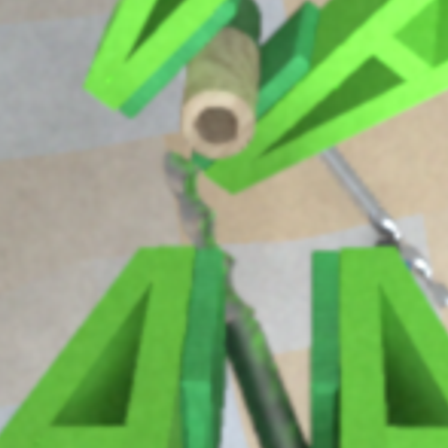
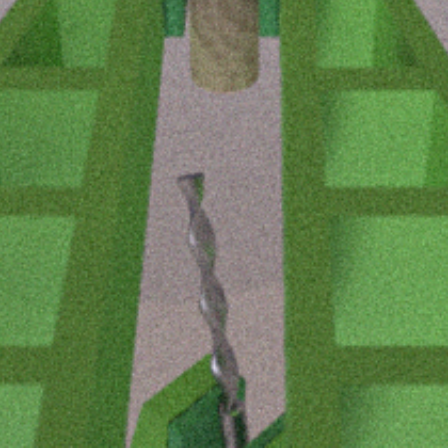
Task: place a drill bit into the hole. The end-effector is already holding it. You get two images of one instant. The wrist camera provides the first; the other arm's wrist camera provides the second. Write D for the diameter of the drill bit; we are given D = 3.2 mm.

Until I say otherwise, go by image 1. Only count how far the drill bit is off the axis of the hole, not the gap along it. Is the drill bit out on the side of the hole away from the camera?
No
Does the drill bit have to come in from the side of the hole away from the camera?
No
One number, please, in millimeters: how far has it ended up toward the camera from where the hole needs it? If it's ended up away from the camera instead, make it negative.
+3 mm
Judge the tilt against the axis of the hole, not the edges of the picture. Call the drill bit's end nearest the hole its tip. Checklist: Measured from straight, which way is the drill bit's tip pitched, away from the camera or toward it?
The tip is pitched 5° away from the camera.
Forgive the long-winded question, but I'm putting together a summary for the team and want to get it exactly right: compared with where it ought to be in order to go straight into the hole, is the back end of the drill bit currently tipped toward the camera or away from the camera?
Toward
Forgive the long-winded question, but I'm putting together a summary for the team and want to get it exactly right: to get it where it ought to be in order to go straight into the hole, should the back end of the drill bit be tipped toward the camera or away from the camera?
Away
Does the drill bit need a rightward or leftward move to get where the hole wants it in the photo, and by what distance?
Rightward, 3 mm
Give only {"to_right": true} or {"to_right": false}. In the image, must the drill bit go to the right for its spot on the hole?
{"to_right": true}
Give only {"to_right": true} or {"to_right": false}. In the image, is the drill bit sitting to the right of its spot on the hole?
{"to_right": false}
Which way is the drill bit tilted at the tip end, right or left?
Left
